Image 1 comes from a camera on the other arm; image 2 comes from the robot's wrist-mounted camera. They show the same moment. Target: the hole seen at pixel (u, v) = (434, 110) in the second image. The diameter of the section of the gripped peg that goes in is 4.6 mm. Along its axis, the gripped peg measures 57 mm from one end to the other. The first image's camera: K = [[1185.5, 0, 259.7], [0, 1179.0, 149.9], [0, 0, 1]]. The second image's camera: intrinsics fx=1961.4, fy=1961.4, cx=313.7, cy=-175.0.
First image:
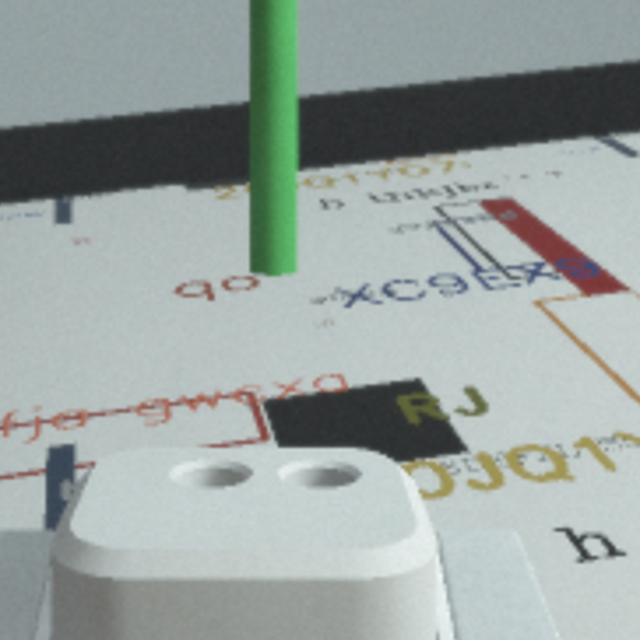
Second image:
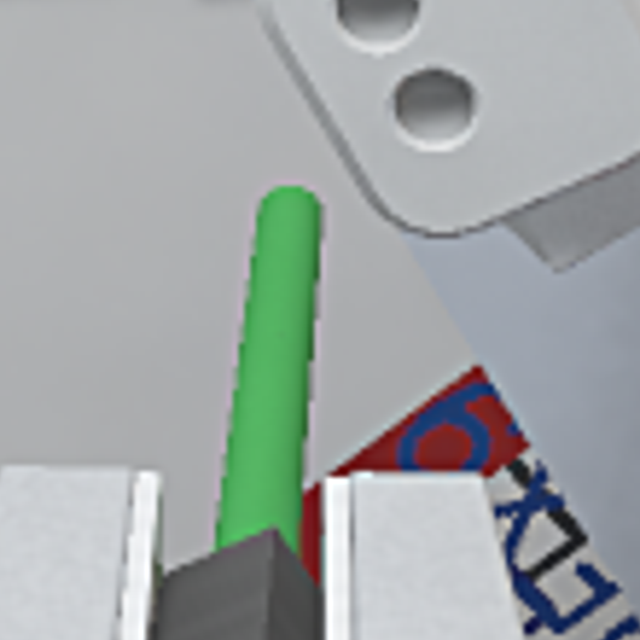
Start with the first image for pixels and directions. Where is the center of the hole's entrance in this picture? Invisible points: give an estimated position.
(211, 473)

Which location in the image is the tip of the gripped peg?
(273, 271)

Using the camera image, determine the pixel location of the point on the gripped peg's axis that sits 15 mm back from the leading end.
(273, 114)

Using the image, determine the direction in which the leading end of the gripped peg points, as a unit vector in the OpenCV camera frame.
[0.00, 1.00, 0.06]

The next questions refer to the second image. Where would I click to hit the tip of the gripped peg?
(290, 213)

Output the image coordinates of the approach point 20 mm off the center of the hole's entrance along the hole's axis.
(440, 253)

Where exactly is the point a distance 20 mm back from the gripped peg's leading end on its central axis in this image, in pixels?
(272, 393)

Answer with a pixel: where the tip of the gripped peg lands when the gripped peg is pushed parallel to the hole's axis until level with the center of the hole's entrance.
(300, 99)

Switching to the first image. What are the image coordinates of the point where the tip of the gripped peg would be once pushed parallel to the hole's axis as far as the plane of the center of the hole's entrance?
(273, 442)

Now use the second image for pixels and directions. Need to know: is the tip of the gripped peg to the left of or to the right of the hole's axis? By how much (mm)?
10.4 mm left

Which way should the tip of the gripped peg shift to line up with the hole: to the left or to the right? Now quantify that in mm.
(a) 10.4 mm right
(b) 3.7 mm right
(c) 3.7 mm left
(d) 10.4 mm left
a

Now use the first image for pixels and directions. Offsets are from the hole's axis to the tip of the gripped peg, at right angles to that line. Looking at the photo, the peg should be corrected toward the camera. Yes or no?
Yes
